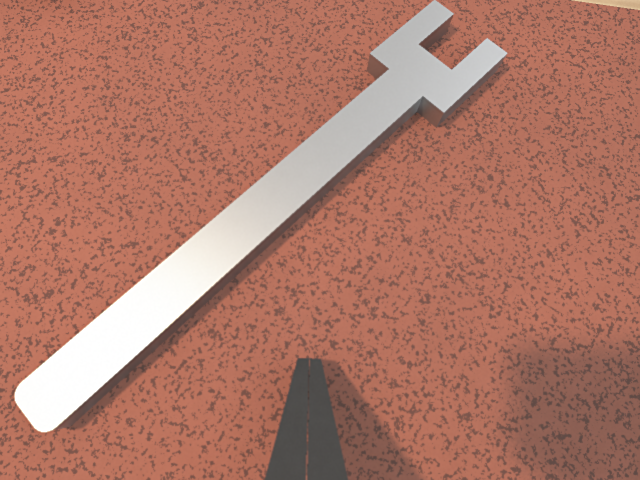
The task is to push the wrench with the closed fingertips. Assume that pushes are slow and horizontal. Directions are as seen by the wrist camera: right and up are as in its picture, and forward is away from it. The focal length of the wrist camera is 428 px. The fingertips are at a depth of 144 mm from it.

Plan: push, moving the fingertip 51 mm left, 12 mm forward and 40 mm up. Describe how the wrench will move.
It slides, and turns clockwise by about 15° (seen from above).

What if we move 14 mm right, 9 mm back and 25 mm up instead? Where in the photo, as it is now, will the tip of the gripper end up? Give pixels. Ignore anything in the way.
[353, 300]

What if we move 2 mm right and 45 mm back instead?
[311, 432]

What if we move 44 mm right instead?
[441, 371]
